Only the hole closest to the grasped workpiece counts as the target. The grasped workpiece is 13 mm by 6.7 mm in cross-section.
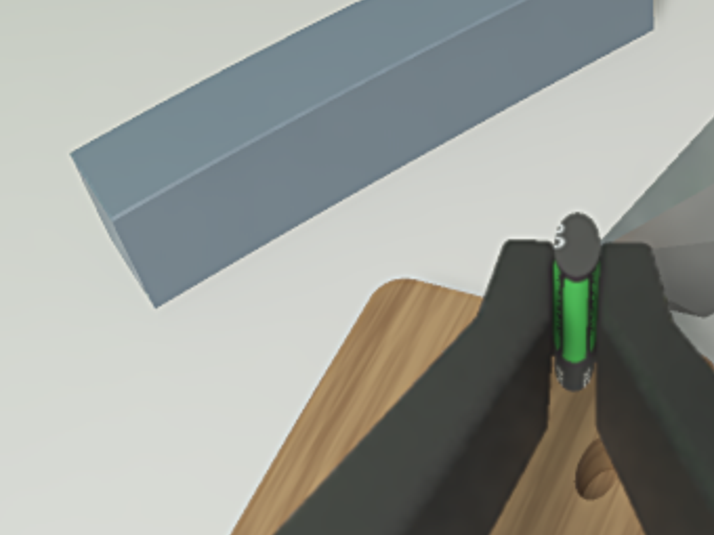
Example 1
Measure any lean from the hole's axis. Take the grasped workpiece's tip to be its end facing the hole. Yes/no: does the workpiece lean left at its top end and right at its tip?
no
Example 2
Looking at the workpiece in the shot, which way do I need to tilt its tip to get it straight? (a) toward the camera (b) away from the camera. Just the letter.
b
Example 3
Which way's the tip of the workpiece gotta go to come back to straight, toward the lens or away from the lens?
Away
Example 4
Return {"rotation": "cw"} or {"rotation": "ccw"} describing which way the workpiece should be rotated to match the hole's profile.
{"rotation": "cw"}
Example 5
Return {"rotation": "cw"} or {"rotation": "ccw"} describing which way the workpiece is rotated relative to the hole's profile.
{"rotation": "ccw"}
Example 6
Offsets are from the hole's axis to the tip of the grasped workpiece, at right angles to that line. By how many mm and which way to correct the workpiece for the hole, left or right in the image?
2.8 mm right
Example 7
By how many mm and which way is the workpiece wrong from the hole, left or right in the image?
2.8 mm left
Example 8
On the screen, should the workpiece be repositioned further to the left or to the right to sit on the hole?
It should be repositioned further to the right.
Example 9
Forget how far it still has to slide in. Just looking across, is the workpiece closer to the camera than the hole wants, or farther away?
farther away
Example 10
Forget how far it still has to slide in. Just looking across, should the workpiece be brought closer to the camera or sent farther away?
closer
